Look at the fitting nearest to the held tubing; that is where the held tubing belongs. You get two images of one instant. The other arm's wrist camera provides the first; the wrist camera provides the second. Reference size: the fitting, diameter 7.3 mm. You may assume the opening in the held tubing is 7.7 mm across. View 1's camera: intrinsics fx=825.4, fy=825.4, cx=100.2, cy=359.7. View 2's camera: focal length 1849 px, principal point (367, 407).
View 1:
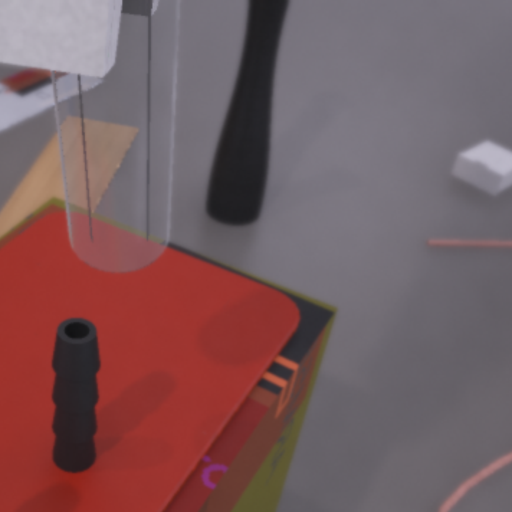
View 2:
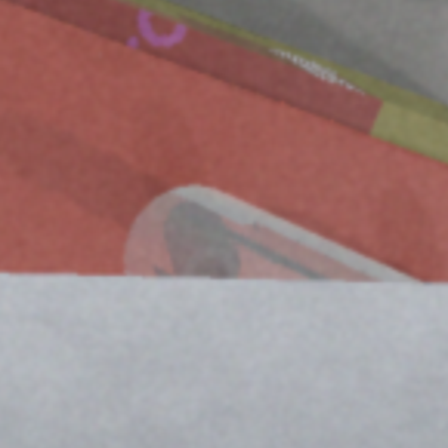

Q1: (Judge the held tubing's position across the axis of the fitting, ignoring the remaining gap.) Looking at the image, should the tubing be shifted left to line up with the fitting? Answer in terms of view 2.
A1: No

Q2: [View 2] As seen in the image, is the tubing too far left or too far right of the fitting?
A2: Too far left

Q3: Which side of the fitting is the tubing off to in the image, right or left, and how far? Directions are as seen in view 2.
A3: Left, 2.9 mm

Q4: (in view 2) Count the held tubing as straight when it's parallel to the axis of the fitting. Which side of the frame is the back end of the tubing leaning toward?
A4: Right

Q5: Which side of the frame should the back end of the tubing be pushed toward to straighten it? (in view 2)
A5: Left

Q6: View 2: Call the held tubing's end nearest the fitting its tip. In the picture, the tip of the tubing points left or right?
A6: left

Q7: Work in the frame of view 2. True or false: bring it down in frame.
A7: True

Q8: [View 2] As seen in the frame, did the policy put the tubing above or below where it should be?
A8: Above
